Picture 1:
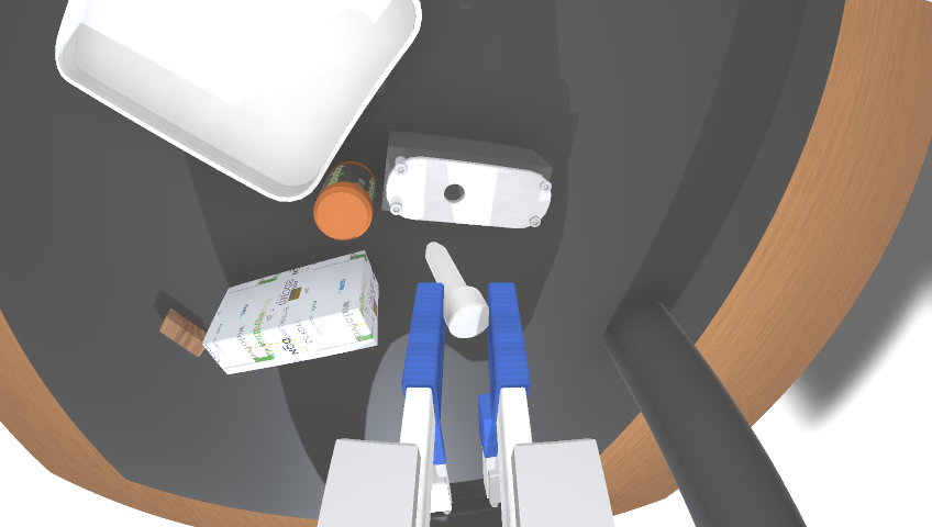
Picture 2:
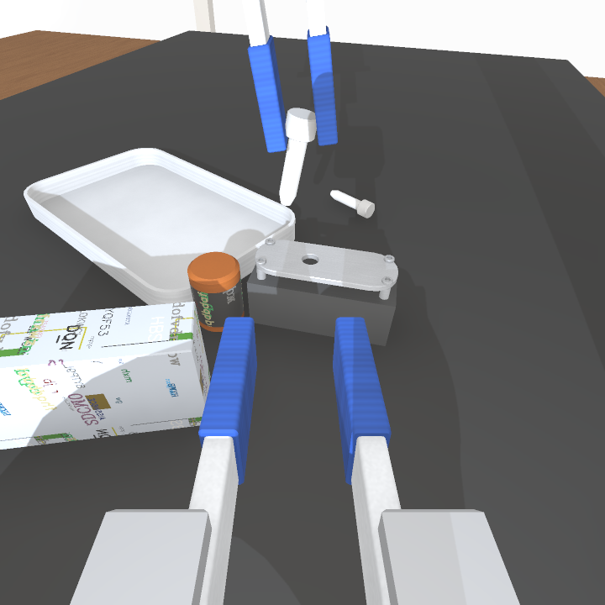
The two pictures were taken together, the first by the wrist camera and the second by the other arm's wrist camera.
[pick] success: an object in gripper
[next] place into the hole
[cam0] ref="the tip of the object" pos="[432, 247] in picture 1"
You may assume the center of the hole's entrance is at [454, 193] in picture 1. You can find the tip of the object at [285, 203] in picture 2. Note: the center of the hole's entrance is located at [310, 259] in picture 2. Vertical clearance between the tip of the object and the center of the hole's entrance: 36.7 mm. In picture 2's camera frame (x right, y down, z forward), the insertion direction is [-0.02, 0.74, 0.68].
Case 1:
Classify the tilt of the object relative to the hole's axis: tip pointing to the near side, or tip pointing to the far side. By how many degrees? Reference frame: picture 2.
Far side, 1°

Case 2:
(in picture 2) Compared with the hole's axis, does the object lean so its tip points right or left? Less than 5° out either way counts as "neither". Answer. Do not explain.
Left

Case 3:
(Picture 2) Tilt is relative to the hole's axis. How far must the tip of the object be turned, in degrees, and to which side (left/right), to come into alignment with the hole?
10 degrees, right

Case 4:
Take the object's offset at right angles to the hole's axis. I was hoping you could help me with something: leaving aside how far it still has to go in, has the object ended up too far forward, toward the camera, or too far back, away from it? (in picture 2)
forward

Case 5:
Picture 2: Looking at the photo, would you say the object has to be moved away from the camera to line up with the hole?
Yes
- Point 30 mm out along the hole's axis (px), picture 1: [465, 224]
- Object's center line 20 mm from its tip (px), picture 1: [448, 278]
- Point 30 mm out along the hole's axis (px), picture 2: [313, 211]
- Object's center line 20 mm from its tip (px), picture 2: [293, 163]
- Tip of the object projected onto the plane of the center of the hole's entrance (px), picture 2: [285, 263]
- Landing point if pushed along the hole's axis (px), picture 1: [425, 205]

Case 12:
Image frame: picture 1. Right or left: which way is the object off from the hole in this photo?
It's off to the left.
